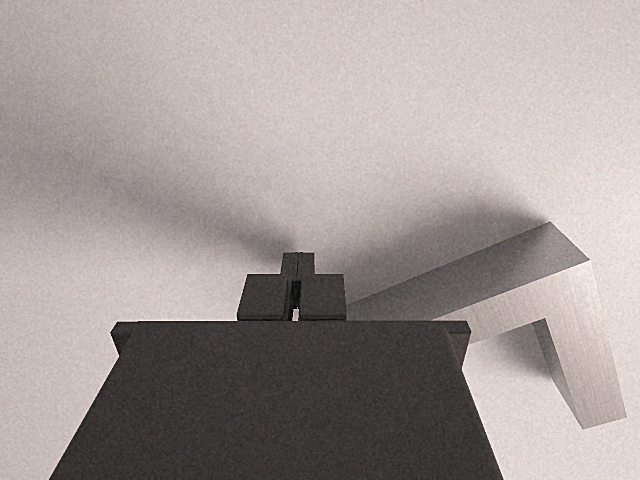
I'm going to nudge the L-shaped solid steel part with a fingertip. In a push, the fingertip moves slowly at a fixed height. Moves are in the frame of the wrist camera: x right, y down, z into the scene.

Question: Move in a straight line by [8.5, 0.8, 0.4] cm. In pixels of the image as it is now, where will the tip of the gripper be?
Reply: [490, 282]

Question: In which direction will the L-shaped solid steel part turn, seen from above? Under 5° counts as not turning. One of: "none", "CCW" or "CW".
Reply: none
